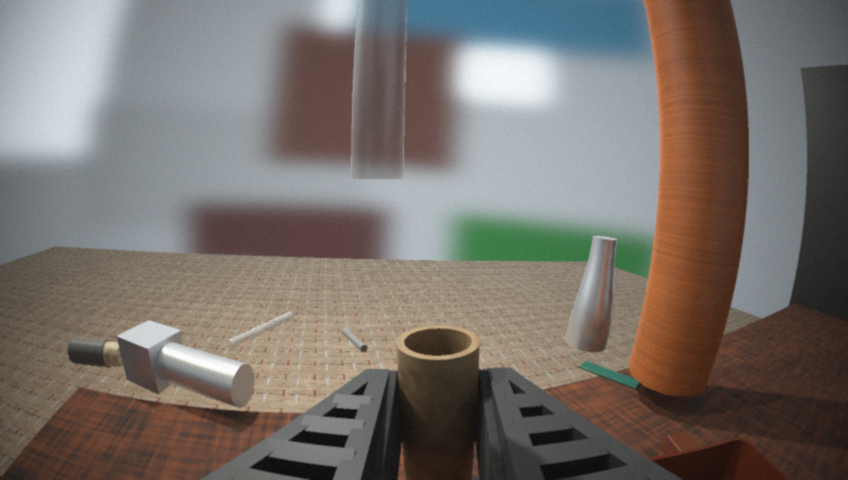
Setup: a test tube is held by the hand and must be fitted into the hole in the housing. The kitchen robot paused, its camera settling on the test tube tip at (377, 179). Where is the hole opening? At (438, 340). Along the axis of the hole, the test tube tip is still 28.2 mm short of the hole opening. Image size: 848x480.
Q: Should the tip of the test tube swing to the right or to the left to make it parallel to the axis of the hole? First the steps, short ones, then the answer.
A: Tip at (377, 179)
20 mm back along its center line: (379, 60)
If it were straight, that would be at (376, 62)
The difference has a component of 3.9 px to the right
At about 5.98 px/mm, that's 3.9 / 5.98 = 0.7 mm
Its tail end leans asin(0.7 / 20) = 2° that way, so its tip points to the left
So: Right
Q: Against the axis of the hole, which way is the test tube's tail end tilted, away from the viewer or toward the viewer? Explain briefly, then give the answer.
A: If it were straight, the test tube would be seen about 92° from end-on
It's seen about 90° from end-on
Its tail end leans 92 - 90 = 2° toward the viewer, so its tip points away from the viewer
So: Toward
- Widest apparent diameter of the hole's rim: 68 px
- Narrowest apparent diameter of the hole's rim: 27 px
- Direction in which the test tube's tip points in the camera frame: [-0.01, 0.98, 0.17]
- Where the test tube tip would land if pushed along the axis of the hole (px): (384, 342)
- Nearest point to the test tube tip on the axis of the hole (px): (435, 177)
